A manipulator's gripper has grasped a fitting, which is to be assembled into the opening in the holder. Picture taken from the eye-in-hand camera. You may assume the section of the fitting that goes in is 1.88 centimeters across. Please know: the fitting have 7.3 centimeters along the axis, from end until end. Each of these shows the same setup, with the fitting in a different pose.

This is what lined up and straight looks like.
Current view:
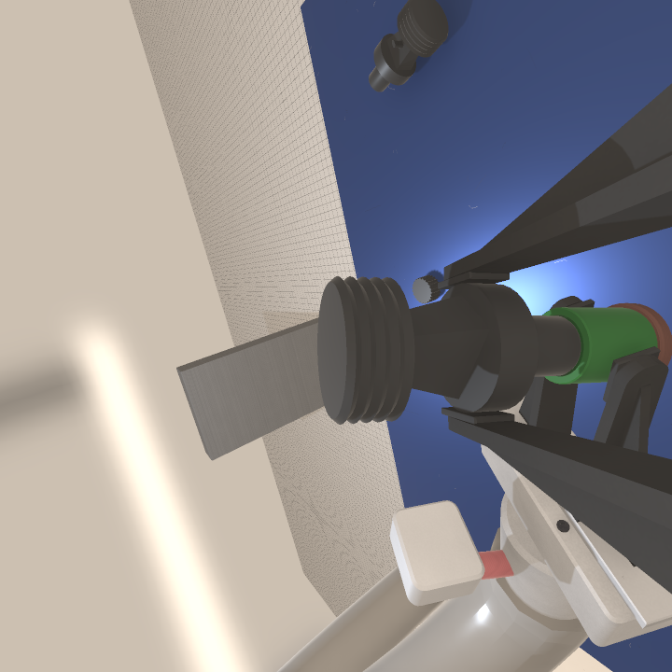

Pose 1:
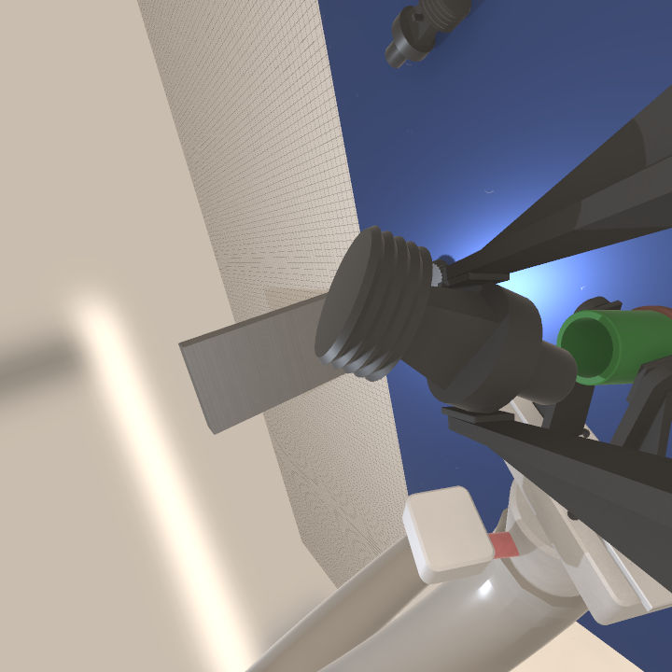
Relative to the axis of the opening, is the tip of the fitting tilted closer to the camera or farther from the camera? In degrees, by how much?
Farther, 3.2 deg
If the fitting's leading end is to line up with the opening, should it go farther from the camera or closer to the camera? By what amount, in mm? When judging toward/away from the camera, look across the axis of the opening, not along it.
Closer, 1.6 mm
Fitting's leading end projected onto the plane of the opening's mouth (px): (583, 375)
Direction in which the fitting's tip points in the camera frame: [0.91, 0.33, 0.23]

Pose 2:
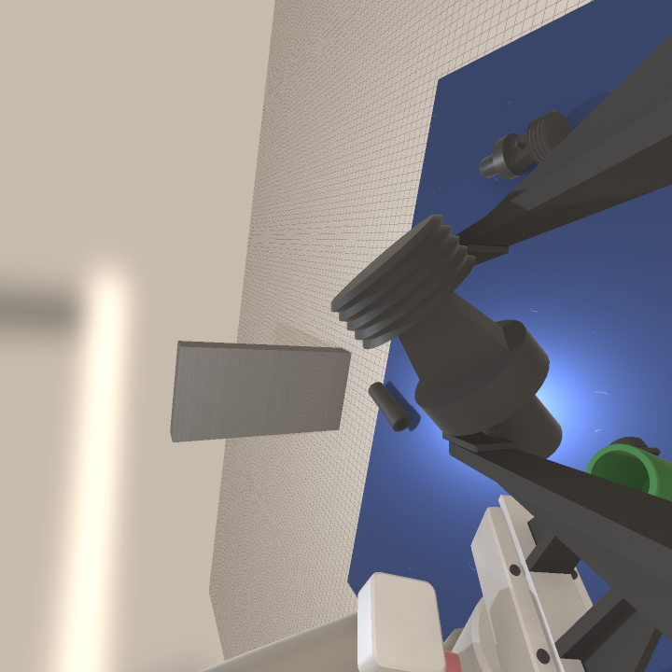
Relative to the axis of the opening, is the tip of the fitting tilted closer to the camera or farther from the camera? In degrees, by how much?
Closer, 0.8 deg
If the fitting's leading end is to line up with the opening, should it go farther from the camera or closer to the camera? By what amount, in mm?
Closer, 1.5 mm
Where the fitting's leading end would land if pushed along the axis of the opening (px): (614, 474)
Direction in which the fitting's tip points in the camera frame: [0.66, 0.74, 0.14]

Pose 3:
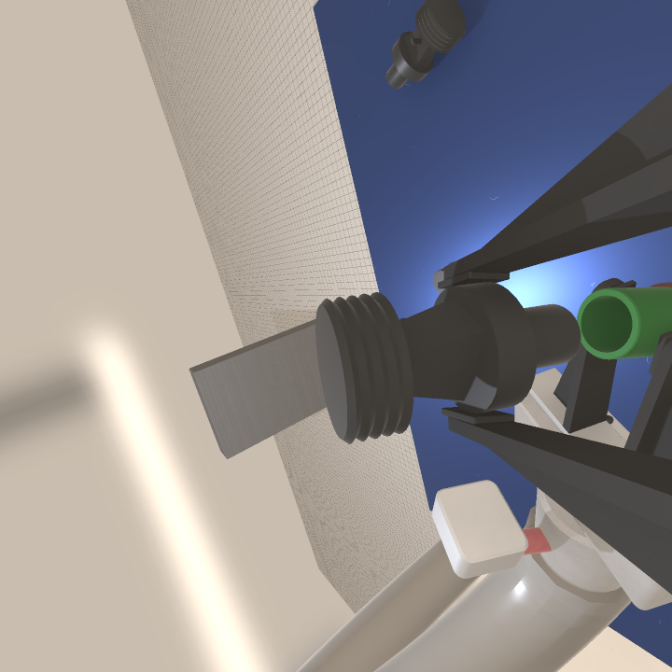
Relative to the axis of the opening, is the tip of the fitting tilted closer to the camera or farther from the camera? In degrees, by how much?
Closer, 0.6 deg
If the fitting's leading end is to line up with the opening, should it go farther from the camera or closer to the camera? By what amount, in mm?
Farther, 5.1 mm
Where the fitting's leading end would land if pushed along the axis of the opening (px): (619, 330)
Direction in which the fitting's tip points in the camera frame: [0.97, -0.14, 0.20]

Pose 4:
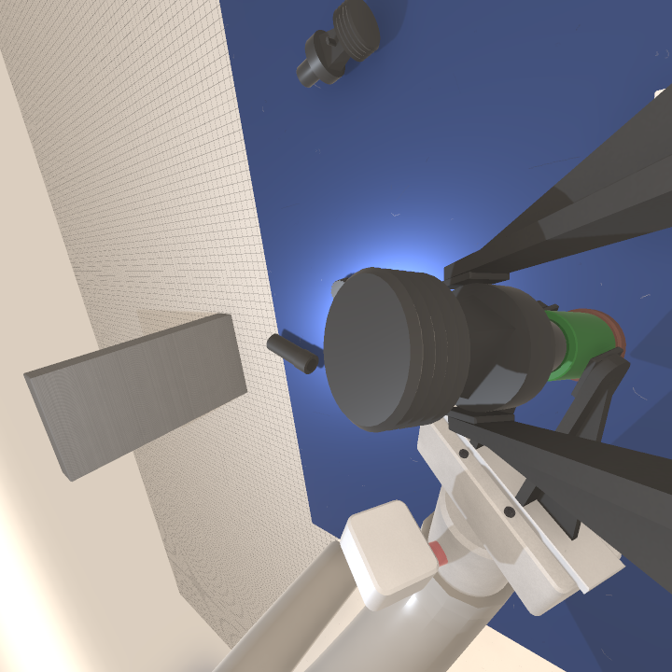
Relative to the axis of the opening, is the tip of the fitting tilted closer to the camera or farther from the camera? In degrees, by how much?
0.0 deg
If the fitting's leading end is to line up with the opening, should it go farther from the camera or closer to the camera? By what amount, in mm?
0.0 mm
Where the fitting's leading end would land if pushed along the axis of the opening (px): (539, 346)
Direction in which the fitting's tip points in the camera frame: [0.86, 0.00, 0.50]
